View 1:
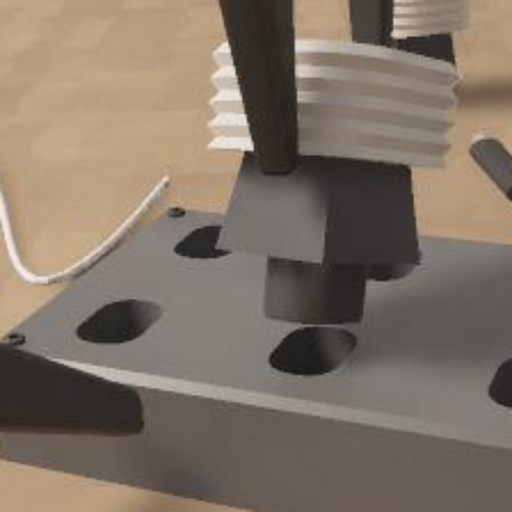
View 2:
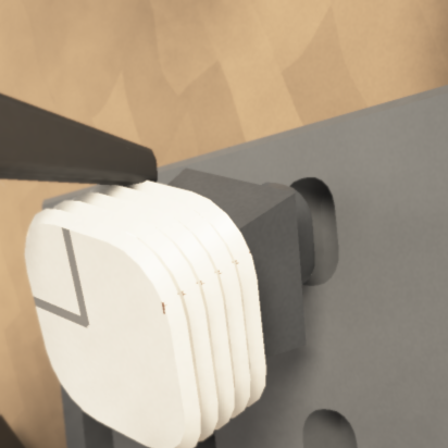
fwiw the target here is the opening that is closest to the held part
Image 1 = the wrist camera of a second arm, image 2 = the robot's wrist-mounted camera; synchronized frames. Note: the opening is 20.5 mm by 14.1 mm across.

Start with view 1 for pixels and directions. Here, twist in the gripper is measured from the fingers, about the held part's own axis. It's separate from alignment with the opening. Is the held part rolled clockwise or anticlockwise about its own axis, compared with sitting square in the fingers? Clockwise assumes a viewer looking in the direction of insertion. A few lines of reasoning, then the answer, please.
Across its tip, its midline runs from (285, 314) to (340, 324)
Square in the fingers, that would run from (279, 314) to (346, 323)
So it's rolled about 20° clockwise
Answer: Clockwise
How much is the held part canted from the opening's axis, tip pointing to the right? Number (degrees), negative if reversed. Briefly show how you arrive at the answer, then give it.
Tip at (312, 319)
30 mm back along its center line: (329, 146)
If it were straight, that would be at (310, 154)
The difference has a component of 19.8 px to the right
At about 5.81 px/mm, that's 19.8 / 5.81 = 3.4 mm
Its back end leans asin(3.4 / 30) = 7° that way, so its tip points to the left
Answer: -7
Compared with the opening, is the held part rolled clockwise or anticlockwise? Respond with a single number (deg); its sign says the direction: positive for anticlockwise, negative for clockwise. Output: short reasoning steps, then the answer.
Across its tip, its midline runs from (285, 314) to (340, 324)
Matched to the opening, that would run from (279, 314) to (346, 323)
So it's rolled about 20° clockwise
Answer: -20
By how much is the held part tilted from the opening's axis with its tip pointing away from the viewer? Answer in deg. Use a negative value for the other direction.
-19
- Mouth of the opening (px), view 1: (313, 349)
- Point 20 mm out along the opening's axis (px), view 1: (311, 247)
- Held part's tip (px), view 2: (285, 232)
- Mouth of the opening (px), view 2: (309, 231)
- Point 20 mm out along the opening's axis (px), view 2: (229, 235)
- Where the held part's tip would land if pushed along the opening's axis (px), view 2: (309, 231)
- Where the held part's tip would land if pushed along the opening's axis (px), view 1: (313, 349)
